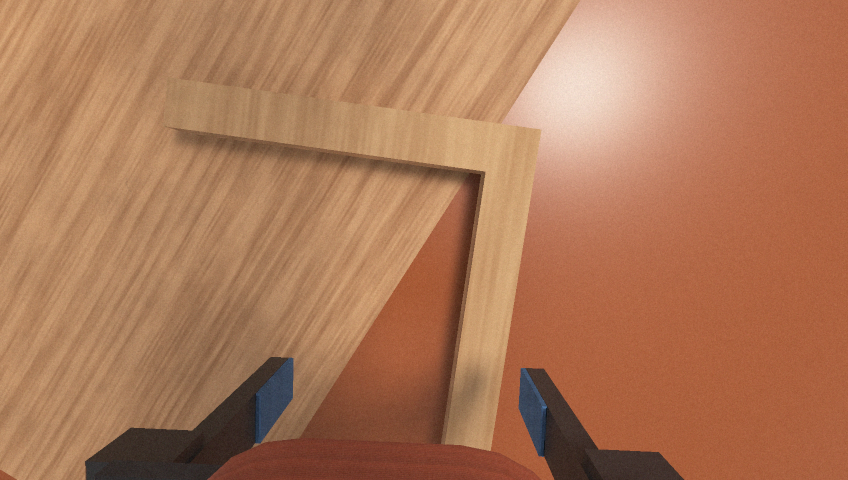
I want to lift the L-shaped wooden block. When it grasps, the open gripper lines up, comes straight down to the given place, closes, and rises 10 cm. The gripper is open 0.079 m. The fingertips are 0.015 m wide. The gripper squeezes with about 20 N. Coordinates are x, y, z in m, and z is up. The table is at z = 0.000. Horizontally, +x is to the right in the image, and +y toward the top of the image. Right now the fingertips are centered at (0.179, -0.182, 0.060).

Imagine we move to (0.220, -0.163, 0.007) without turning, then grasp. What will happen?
It's held firmly, and lifts cleanly.

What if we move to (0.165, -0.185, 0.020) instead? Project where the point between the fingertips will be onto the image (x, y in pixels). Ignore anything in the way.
(378, 354)

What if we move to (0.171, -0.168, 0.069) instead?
(381, 351)
